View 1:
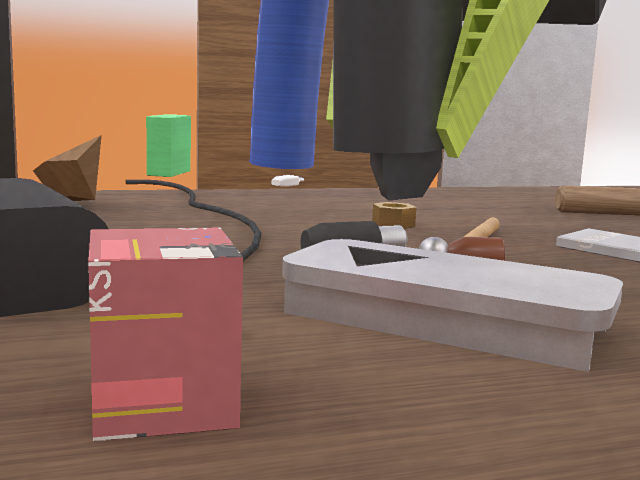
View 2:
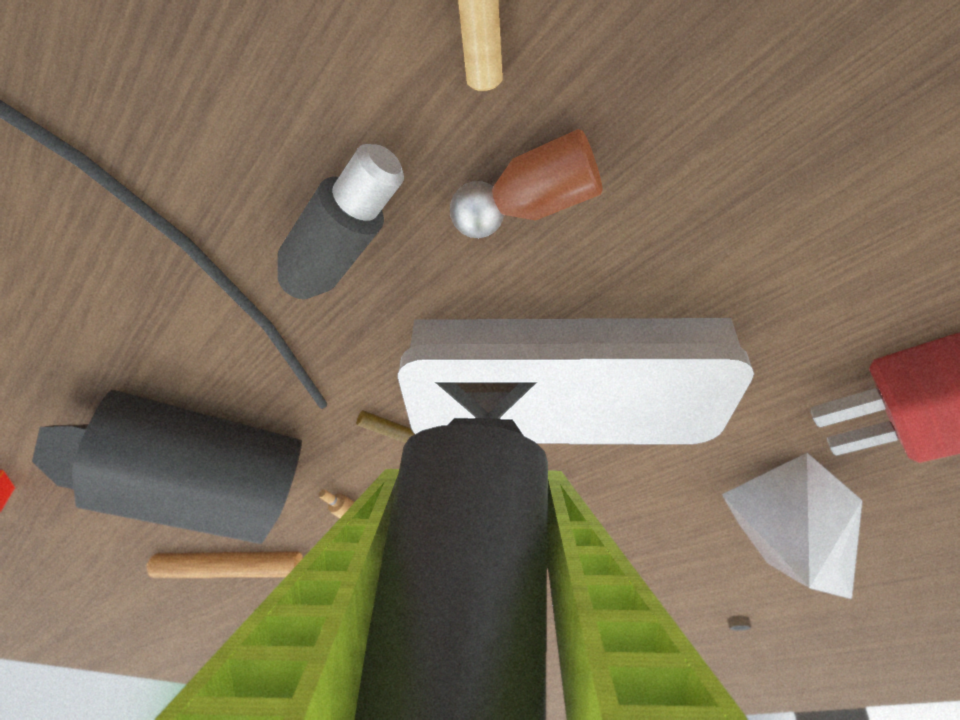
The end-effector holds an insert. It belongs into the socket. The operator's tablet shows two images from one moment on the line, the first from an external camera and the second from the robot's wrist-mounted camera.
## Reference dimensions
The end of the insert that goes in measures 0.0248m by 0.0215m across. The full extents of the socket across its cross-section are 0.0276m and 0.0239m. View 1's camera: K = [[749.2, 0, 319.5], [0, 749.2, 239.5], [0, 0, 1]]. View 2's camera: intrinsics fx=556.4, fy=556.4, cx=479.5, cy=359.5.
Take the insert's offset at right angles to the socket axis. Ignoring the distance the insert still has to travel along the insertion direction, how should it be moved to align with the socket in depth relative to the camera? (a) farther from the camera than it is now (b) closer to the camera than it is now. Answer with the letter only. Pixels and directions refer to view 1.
b

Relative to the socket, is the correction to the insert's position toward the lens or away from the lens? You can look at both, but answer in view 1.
Toward the lens

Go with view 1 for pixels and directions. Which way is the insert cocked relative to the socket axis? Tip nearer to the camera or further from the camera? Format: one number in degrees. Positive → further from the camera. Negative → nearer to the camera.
-1

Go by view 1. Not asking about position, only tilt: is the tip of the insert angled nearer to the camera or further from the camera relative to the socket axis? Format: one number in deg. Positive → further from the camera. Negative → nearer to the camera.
-1

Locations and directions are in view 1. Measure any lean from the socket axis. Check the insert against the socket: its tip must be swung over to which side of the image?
Left

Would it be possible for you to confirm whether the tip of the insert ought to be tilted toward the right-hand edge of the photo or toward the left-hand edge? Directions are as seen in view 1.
It ought to be tilted toward the left-hand edge.
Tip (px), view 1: [397, 197]
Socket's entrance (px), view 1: [378, 256]
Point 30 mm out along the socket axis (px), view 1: [383, 161]
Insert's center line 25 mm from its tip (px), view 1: [398, 119]
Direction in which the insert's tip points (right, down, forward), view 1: [0.00, 0.98, 0.19]
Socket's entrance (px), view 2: [486, 399]
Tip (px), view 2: [484, 427]
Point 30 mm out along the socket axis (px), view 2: [483, 496]
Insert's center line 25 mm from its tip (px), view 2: [476, 523]
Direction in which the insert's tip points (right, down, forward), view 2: [0.08, -0.78, 0.62]
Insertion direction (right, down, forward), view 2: [0.03, -0.78, 0.62]
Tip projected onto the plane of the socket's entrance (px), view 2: [486, 372]
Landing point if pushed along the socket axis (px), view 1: [394, 249]
